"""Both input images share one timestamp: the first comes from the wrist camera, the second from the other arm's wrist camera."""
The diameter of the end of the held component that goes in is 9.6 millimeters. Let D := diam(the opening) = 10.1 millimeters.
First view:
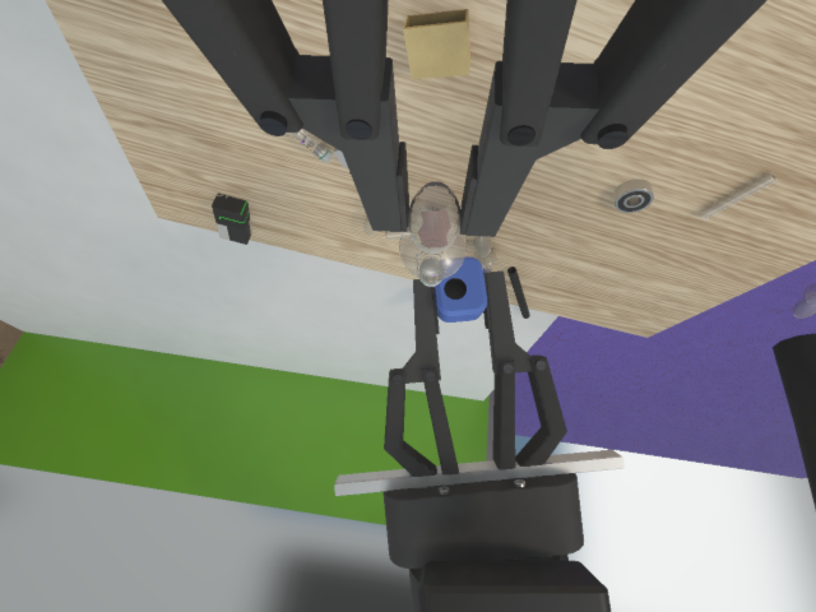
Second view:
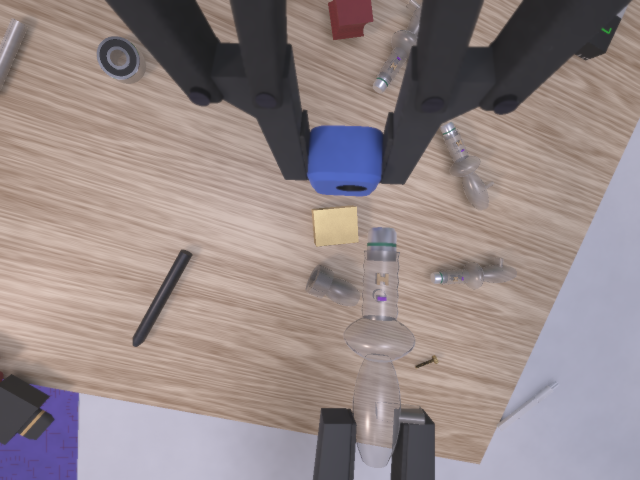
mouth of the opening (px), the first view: x=455, y=288
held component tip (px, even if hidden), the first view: x=431, y=276
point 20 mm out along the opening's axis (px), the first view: x=459, y=274
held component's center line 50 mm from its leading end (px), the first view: x=433, y=231
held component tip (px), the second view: x=382, y=228
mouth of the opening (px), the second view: x=351, y=188
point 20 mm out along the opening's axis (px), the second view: x=348, y=248
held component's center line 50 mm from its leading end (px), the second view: x=377, y=383
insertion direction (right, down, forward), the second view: [0.06, -1.00, 0.05]
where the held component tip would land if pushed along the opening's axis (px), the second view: x=384, y=191
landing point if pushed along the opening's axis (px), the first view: x=430, y=285
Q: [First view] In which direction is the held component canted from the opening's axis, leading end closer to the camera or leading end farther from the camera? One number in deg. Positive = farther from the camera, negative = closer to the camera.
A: 3
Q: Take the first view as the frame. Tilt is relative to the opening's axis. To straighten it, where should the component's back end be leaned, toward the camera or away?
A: It should be leaned away from the camera.
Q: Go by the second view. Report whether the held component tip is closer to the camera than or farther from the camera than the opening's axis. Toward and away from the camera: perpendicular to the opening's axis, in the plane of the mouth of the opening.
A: farther
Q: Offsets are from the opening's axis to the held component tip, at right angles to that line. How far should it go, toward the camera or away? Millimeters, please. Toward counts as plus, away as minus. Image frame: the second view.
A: +4 mm
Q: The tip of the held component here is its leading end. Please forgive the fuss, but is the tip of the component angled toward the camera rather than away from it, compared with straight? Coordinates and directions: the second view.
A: No
